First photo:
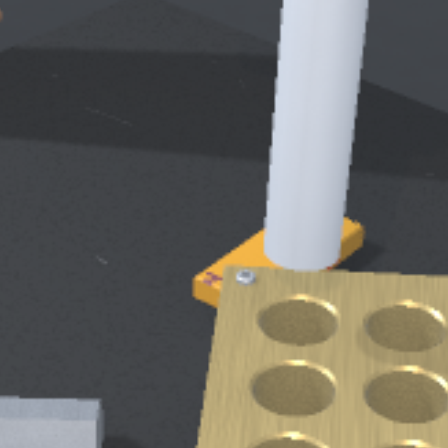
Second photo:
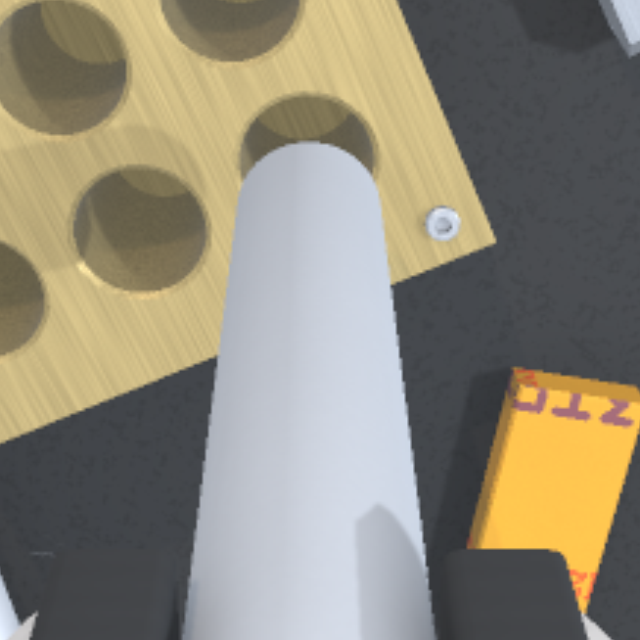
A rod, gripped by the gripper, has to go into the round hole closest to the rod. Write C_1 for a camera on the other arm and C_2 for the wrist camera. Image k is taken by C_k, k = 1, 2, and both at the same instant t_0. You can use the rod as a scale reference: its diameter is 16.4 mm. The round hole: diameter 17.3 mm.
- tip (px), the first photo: [301, 250]
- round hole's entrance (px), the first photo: [298, 319]
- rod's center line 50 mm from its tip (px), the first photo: [322, 32]
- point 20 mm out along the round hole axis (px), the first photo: [302, 245]
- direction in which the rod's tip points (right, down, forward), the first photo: [-0.04, 0.83, 0.55]
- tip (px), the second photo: [308, 209]
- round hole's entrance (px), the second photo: [306, 163]
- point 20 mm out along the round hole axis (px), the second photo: [309, 216]
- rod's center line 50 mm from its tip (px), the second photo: [308, 453]
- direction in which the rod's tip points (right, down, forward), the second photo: [0.00, -0.39, 0.92]
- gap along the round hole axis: 18.9 mm
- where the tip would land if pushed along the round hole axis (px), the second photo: [305, 160]
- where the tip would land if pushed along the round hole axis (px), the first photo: [298, 320]

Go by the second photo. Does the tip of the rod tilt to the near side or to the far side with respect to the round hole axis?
near side

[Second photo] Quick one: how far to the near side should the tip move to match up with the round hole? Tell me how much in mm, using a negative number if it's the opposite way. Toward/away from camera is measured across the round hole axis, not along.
-0.4

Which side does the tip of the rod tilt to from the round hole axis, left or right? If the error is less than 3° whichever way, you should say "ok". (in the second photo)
ok

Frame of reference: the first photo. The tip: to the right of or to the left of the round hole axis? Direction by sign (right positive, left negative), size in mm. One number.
-0.1
